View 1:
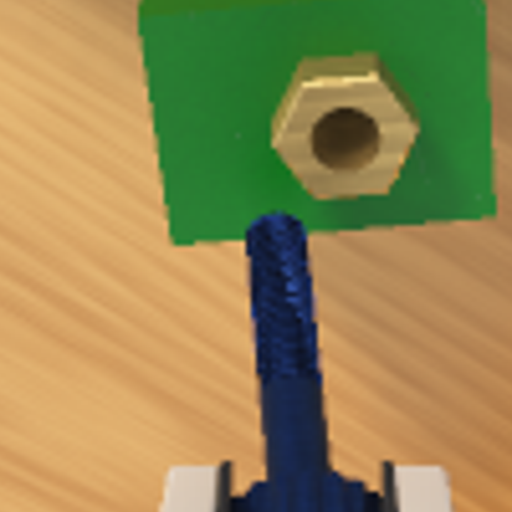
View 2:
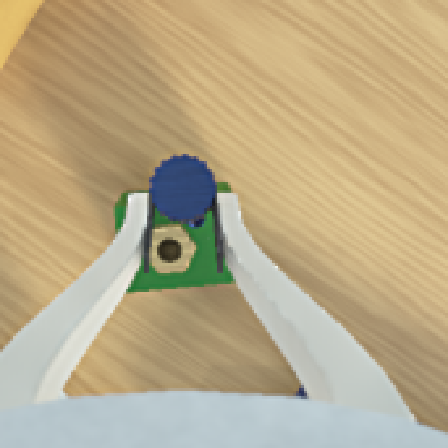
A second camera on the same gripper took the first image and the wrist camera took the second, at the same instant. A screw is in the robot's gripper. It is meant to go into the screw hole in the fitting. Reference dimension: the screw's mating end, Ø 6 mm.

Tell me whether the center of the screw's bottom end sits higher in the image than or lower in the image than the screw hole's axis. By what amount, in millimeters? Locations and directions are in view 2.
higher, 9.2 mm
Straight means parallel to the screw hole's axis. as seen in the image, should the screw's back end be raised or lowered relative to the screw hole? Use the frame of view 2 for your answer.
it should be lowered.
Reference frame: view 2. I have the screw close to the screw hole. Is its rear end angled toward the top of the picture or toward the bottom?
Top
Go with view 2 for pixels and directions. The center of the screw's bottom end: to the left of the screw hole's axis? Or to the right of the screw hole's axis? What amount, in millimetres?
right, 6.6 mm
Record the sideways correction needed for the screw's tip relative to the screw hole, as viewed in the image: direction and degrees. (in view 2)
Left, 5°
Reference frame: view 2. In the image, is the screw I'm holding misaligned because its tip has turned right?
Yes
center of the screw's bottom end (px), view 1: (275, 233)
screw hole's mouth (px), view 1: (345, 140)
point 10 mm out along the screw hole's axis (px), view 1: (347, 187)
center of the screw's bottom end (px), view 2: (195, 216)
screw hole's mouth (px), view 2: (169, 250)
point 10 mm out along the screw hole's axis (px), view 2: (168, 258)
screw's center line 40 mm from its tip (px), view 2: (182, 187)
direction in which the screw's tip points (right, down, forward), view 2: [0.08, 0.16, 0.98]
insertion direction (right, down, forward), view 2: [0.00, -0.15, 0.99]
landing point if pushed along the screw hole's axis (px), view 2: (195, 216)
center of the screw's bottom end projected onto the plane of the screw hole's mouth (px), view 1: (275, 228)
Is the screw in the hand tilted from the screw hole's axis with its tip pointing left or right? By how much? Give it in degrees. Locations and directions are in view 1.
left, 4°
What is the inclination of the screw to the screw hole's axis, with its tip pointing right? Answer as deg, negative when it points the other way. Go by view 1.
-4
